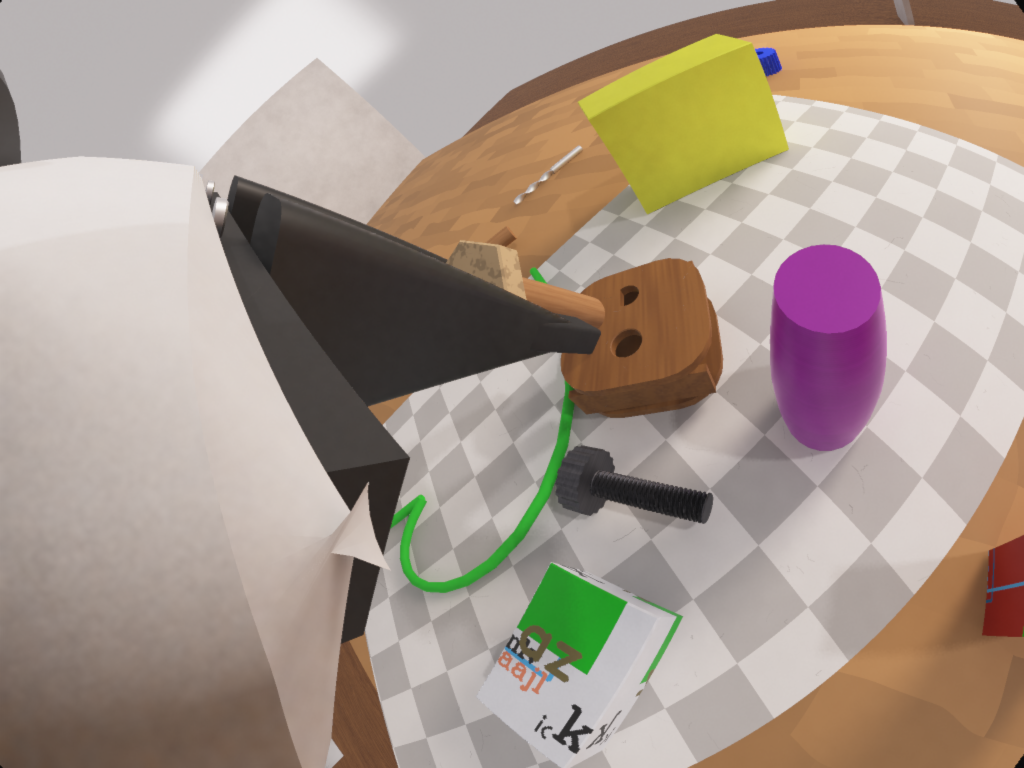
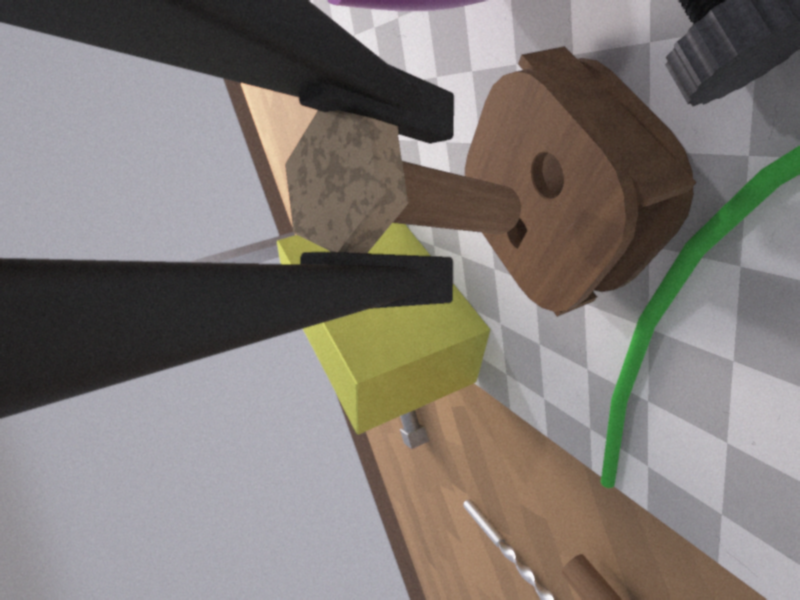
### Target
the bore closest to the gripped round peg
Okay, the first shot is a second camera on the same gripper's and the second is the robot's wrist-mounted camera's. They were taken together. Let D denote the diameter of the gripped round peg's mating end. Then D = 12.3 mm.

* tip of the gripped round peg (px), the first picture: [589, 314]
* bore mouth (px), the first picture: [626, 342]
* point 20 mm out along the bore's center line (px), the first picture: [601, 309]
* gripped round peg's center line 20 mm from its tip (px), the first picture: [557, 307]
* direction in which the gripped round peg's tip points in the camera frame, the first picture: [0.65, -0.04, 0.75]
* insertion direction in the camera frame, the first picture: [0.61, 0.49, 0.63]
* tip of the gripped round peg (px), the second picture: [499, 210]
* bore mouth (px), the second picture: [546, 176]
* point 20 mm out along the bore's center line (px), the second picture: [485, 194]
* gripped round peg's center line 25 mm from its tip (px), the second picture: [440, 199]
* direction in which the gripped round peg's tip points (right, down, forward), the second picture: [0.65, -0.04, 0.75]
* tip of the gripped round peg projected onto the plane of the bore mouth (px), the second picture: [557, 191]
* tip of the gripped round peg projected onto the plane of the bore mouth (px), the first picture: [613, 345]

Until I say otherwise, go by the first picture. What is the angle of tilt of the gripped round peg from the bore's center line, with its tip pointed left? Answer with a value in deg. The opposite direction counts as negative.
-17.9

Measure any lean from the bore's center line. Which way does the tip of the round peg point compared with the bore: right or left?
Right

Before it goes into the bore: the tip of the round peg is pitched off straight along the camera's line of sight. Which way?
Away from the lens

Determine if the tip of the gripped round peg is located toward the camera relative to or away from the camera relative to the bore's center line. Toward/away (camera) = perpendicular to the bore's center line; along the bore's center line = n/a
away

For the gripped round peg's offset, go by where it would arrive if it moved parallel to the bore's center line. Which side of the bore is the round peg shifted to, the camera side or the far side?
The far side, 3 mm.
